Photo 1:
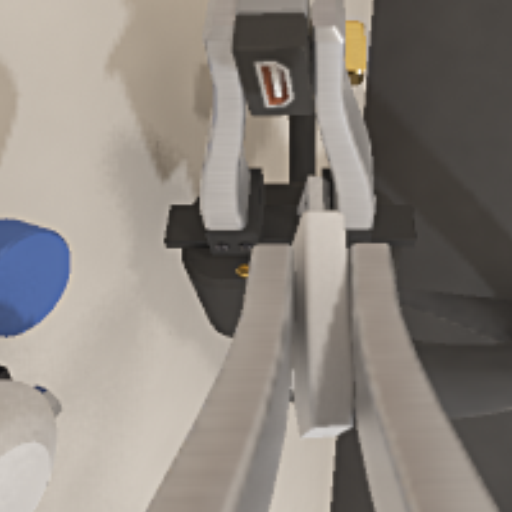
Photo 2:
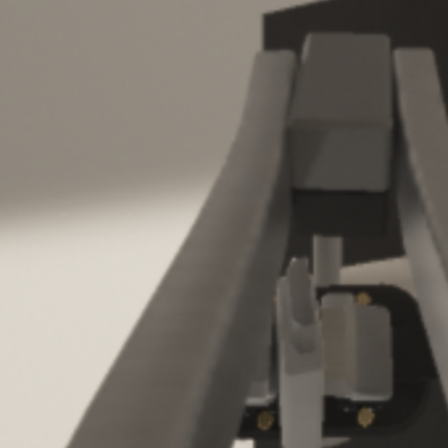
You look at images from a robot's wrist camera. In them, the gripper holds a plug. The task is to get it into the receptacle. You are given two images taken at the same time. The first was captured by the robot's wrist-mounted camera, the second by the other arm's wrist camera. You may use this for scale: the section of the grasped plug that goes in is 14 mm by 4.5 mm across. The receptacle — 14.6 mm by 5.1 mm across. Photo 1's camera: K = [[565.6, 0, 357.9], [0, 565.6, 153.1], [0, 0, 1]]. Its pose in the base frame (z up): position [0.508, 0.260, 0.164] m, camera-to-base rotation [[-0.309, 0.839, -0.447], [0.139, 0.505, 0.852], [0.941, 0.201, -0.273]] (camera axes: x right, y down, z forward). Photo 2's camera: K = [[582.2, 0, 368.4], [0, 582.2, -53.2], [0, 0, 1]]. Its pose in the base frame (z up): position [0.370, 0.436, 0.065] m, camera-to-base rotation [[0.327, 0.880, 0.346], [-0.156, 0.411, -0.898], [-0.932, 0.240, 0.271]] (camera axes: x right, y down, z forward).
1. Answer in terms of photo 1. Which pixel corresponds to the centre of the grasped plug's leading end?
(313, 191)

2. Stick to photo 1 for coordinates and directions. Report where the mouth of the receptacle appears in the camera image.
(275, 85)

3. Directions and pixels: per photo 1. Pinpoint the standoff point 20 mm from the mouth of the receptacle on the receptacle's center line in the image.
(272, 161)

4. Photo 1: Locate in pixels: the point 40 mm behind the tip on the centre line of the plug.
(323, 396)

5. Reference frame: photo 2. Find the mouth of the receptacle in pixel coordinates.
(344, 179)

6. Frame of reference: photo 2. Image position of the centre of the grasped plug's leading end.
(300, 289)

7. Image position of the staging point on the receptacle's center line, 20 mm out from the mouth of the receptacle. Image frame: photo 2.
(344, 254)

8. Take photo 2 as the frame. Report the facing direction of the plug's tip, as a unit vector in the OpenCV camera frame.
[0.06, -0.91, -0.42]

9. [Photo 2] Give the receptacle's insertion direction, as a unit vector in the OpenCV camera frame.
[0.02, -0.91, -0.42]

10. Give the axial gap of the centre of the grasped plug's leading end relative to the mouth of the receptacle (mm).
25.6 mm

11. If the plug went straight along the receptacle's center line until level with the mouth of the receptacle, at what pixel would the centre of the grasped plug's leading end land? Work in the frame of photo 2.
(295, 193)

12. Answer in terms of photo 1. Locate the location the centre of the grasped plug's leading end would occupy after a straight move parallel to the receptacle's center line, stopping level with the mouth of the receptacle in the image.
(314, 93)

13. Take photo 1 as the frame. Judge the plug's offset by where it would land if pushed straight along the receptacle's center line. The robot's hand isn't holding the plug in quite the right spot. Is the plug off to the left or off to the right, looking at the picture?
It's off to the right.

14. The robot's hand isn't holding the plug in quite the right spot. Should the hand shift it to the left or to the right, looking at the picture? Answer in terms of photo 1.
It should shift it to the left.

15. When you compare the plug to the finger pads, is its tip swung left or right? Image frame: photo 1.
Left

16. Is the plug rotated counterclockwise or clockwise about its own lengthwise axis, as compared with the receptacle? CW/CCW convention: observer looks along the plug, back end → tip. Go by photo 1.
Clockwise

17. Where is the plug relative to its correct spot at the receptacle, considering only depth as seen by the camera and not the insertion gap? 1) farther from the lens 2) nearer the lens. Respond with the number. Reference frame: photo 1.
1

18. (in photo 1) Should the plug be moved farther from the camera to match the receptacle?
No

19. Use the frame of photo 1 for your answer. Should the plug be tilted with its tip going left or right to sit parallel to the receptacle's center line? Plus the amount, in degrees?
Right, 3 degrees

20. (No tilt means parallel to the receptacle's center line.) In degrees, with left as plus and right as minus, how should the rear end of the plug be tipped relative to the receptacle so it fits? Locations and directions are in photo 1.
+3°
